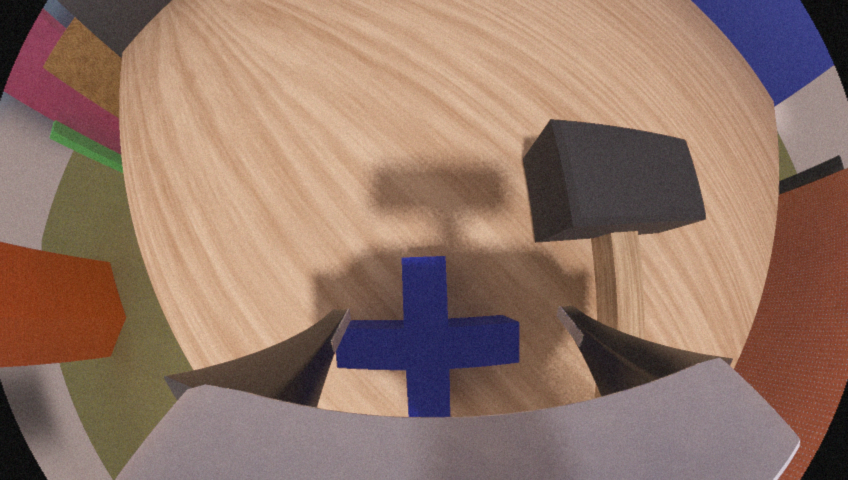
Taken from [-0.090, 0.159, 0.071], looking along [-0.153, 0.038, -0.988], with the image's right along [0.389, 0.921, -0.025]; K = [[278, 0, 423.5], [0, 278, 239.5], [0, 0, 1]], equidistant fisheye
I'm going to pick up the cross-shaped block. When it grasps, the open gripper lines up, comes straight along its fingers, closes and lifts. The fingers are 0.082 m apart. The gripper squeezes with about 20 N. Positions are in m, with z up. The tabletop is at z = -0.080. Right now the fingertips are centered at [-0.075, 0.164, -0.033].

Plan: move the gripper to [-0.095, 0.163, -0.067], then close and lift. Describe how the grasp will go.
It's held firmly, and lifts cleanly.

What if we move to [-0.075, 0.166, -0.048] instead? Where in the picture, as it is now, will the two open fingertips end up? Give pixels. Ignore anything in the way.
[363, 308] and [546, 306]

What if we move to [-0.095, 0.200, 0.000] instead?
[411, 207] and [653, 214]
